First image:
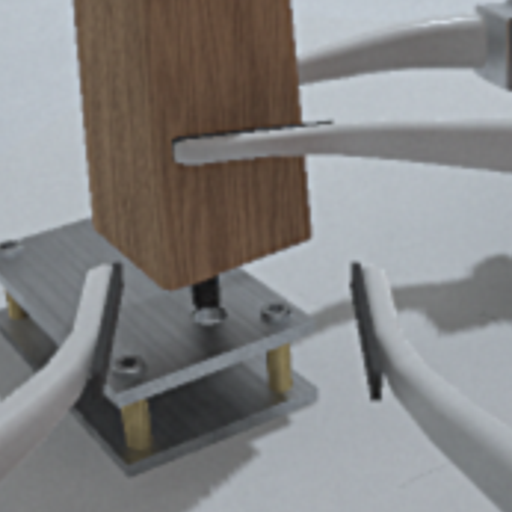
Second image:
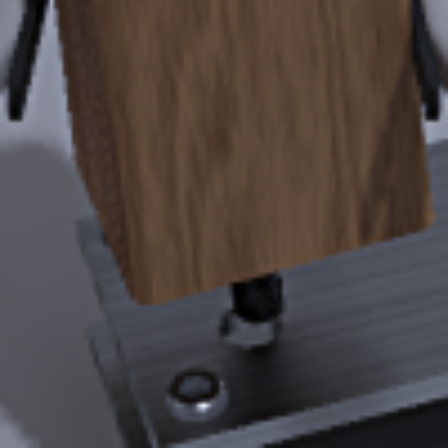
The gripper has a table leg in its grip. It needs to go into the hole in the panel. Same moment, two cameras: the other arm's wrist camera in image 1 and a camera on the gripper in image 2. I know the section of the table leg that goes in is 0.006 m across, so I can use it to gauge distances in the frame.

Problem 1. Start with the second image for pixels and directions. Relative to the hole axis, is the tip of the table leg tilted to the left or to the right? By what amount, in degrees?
right, 3°

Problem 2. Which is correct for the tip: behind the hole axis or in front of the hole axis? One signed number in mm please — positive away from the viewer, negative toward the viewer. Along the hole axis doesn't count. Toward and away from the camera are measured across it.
+0.1

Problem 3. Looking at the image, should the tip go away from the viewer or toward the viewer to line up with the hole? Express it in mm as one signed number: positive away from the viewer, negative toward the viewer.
-0.1

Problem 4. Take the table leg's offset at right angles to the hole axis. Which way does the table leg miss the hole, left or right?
right

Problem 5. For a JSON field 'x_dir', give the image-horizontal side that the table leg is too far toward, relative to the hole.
right
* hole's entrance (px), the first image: (209, 314)
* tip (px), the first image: (206, 302)
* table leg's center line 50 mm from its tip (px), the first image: (185, 66)
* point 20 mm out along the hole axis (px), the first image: (201, 223)
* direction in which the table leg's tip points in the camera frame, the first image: [0.07, 0.87, 0.49]
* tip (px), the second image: (259, 308)
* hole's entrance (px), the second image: (248, 324)
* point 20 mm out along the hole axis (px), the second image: (239, 174)
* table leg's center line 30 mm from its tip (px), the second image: (230, 75)
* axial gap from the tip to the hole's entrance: 2.1 mm
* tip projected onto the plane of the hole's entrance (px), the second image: (259, 324)
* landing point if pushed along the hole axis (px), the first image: (207, 311)
